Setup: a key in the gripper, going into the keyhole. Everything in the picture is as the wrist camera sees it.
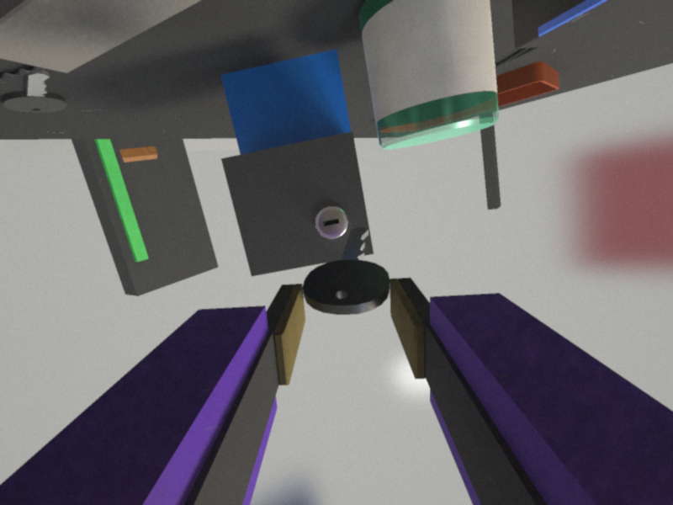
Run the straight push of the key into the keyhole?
Not yet. Swing the key's rear end 9.0° to the right and 15.2° toward the top of the picture, pivoting on its tip. Roll it 7.3° anticlockwise, as seen from its rear end. Move the key 13.9 mm to the left. Then push it straight in.
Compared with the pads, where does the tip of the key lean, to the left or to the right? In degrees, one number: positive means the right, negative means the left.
10.0
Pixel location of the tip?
(360, 229)
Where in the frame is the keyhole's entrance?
(331, 222)
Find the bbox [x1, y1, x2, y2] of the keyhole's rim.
[323, 218, 339, 226]
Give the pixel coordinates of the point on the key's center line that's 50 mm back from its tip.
(344, 292)
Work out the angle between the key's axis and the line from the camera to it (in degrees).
23.7°
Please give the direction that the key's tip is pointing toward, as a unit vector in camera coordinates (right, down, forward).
[0.17, -0.46, 0.87]
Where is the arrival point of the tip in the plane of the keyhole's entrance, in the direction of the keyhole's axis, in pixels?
(357, 221)
